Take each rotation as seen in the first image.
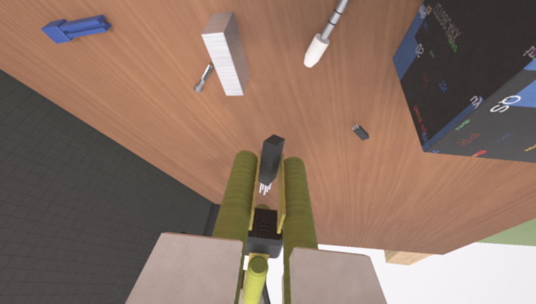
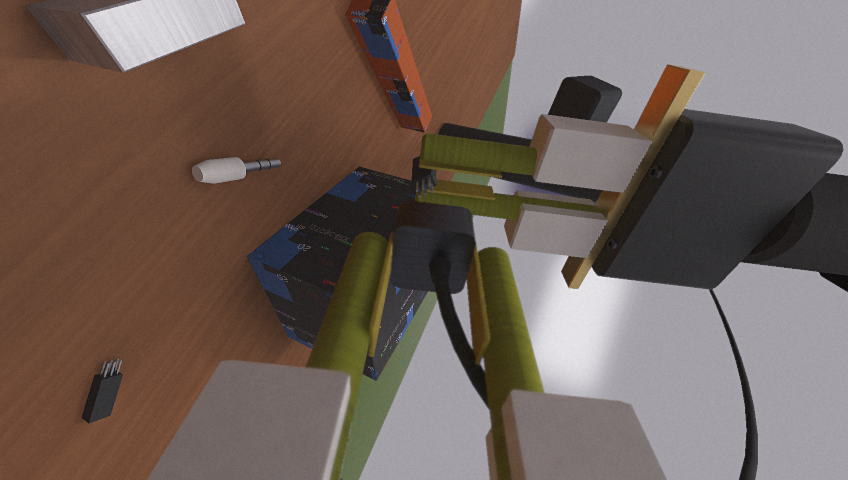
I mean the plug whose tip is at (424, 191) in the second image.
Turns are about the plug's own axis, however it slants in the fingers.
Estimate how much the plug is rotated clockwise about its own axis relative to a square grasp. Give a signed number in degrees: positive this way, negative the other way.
28.7
